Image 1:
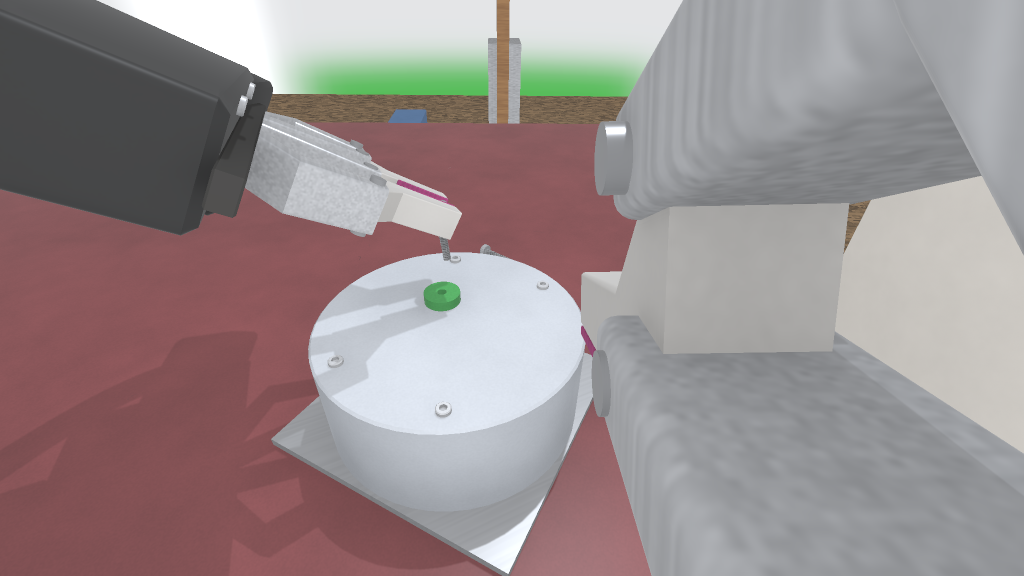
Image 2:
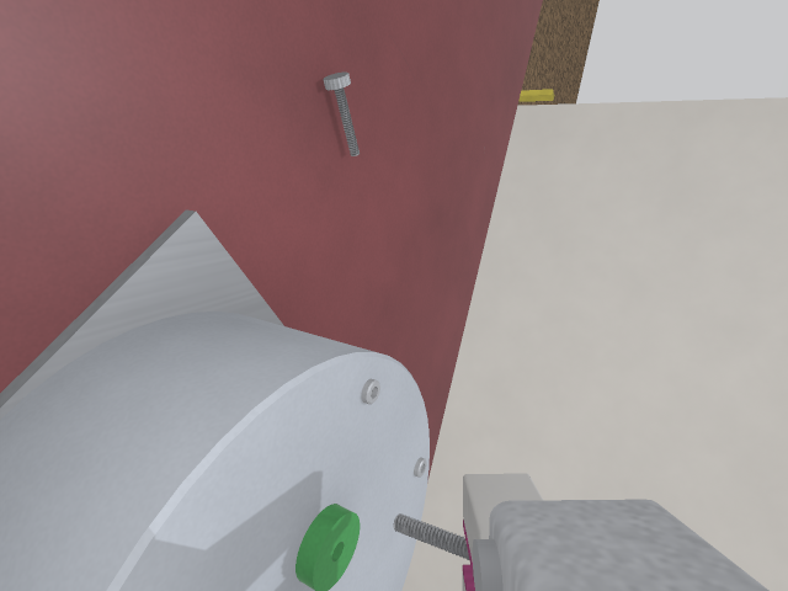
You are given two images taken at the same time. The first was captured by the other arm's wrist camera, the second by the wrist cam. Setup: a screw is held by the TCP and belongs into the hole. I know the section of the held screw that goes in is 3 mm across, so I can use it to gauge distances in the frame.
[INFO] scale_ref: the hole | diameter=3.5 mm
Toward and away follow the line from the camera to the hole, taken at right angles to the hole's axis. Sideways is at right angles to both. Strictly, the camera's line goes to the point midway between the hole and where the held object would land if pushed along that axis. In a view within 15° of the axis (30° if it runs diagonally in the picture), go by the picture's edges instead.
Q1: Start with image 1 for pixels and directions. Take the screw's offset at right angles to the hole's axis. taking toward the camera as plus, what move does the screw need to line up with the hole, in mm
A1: +8.2 mm
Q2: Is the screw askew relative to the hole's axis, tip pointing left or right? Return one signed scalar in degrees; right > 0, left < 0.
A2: 6
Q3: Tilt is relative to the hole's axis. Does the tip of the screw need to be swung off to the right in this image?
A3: No.
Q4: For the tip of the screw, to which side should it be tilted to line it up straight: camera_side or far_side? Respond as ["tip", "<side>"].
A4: ["tip", "far_side"]
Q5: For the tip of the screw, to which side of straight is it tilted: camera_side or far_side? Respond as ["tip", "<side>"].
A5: ["tip", "camera_side"]
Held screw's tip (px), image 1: (447, 259)
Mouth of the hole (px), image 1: (441, 291)
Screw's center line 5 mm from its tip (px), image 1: (445, 247)
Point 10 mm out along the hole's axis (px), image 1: (440, 269)
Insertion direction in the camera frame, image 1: [-0.01, 0.82, 0.58]
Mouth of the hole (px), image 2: (338, 551)
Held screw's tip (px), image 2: (397, 522)
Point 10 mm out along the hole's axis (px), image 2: (385, 578)
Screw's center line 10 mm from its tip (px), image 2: (448, 541)
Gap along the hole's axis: 9.0 mm
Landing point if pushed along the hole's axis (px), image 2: (355, 501)
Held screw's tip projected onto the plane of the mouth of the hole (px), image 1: (448, 279)
